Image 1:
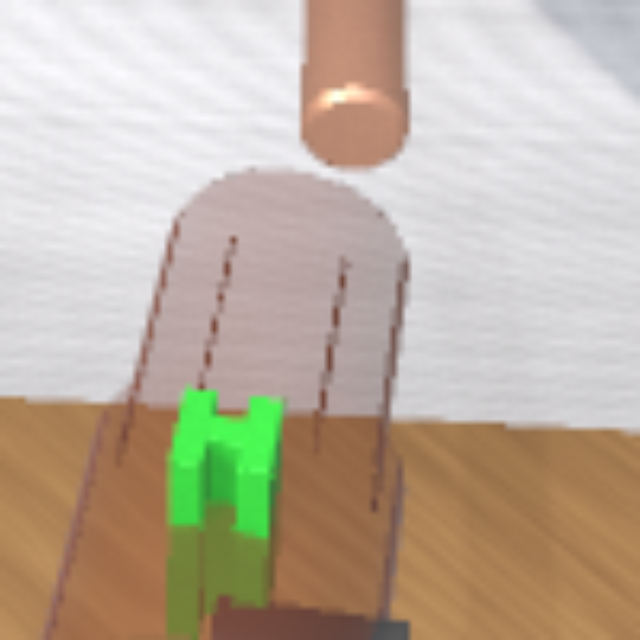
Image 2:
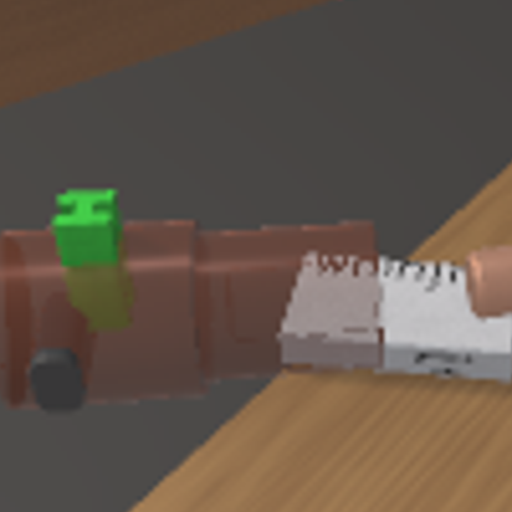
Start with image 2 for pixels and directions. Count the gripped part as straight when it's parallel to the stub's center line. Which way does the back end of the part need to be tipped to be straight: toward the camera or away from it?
The back end needs to be tipped toward the camera.

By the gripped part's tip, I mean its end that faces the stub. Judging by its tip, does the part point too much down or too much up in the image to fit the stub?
down

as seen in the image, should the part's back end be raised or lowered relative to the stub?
it should be lowered.

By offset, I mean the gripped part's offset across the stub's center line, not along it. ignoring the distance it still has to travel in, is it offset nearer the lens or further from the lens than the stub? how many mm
further from the lens, 6 mm

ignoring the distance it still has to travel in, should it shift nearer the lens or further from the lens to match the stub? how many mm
nearer the lens, 6 mm
